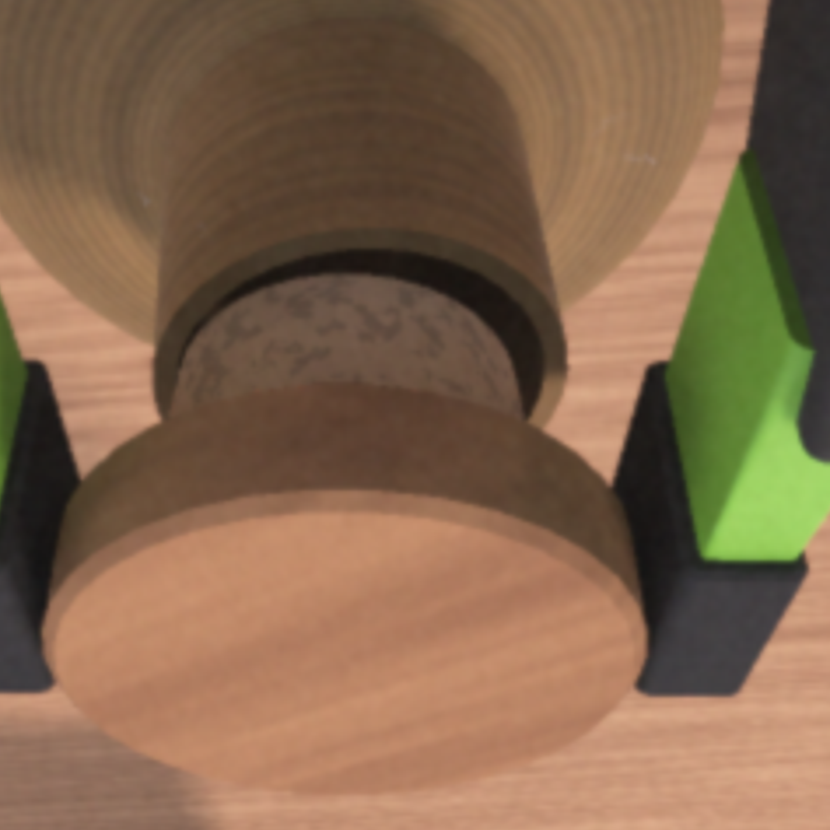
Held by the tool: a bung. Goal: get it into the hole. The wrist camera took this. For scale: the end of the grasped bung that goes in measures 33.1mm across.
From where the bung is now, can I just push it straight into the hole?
Not yet. Tilt the bung's rear end 3.2 degrees right, pivoting on its leading end. Shift the bung 1.3 mm right. Then guide it straight in.

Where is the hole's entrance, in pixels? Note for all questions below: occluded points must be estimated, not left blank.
(360, 391)

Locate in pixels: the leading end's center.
(346, 402)

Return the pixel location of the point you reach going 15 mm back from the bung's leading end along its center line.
(345, 535)

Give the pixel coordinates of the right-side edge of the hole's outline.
(544, 378)

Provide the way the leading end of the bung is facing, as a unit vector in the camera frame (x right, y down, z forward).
[0.01, -0.83, 0.56]

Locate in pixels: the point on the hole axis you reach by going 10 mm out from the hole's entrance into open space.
(367, 477)

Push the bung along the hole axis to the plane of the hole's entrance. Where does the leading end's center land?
(346, 394)

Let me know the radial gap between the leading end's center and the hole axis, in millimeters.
1.4
